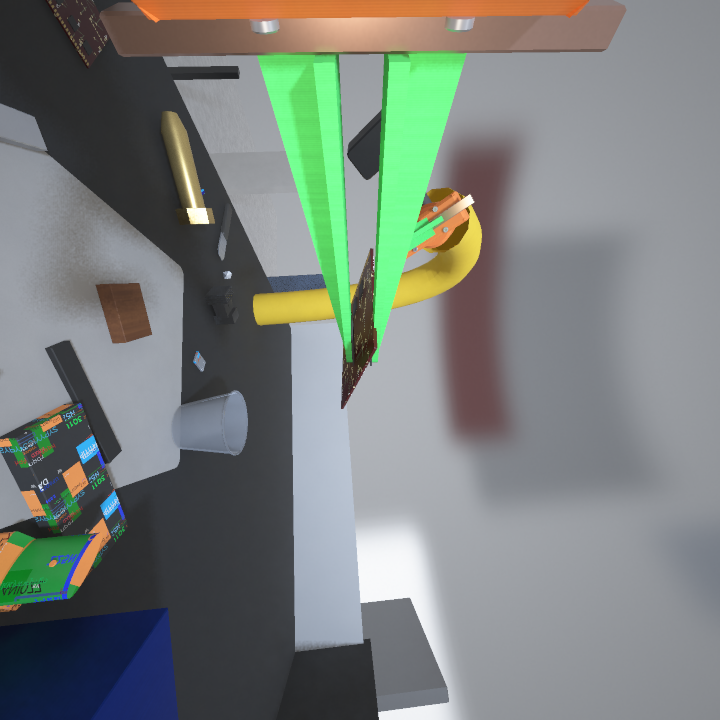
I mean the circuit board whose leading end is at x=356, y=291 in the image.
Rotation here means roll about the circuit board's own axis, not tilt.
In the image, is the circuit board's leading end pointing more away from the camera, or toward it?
away
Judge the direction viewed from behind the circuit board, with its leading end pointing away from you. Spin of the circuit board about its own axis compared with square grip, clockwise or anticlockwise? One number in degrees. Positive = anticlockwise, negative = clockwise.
-15
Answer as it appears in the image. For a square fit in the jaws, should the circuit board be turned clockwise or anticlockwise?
anticlockwise
